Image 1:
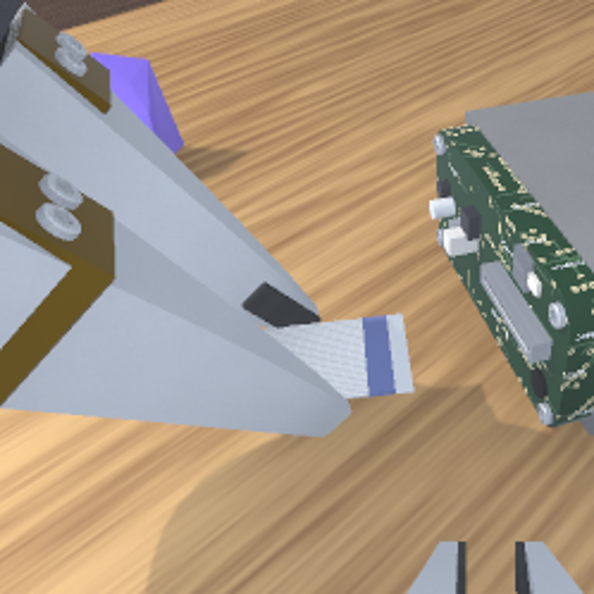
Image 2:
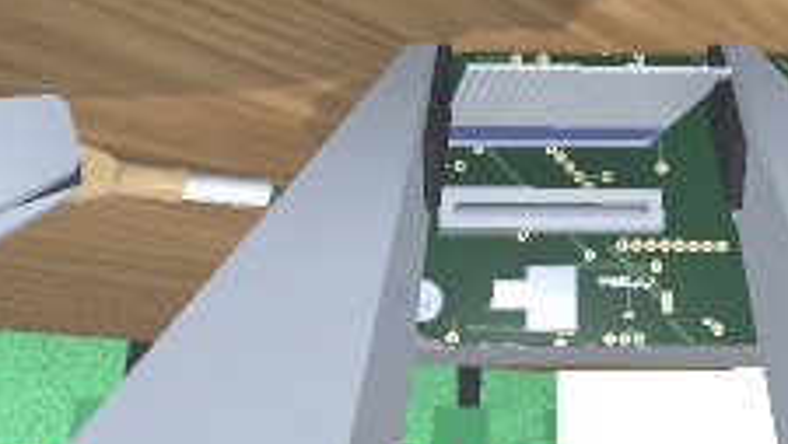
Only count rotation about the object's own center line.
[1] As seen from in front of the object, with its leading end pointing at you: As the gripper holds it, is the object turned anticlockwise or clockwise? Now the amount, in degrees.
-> 2° clockwise
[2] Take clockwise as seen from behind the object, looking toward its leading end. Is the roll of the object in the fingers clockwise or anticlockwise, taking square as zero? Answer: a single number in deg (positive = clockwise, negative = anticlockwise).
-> -2
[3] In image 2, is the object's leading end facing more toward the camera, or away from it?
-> Away
